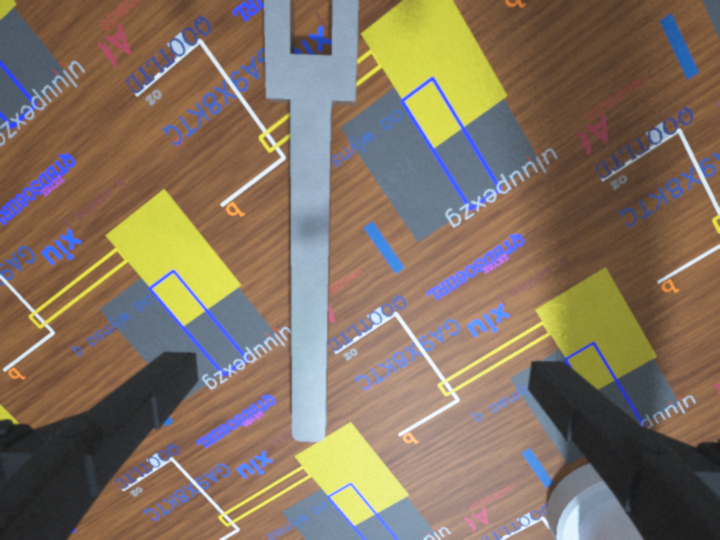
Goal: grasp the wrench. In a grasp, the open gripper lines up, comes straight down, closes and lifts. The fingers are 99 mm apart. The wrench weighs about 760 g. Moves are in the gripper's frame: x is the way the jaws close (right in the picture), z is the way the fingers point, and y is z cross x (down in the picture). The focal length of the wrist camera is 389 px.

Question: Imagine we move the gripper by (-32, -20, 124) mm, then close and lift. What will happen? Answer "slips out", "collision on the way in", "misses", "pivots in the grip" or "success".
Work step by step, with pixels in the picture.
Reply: Open fingertips: (228, 235) and (394, 239)
Their height above the table: 19 mm
Way in: clear.
Between the pads: nothing. They close 6 mm short of it.
Answer: misses

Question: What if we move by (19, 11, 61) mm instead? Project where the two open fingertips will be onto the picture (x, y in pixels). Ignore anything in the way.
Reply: (296, 324) and (512, 329)

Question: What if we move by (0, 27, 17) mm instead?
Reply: (223, 412) and (500, 420)

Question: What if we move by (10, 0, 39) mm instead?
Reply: (264, 320) and (514, 325)
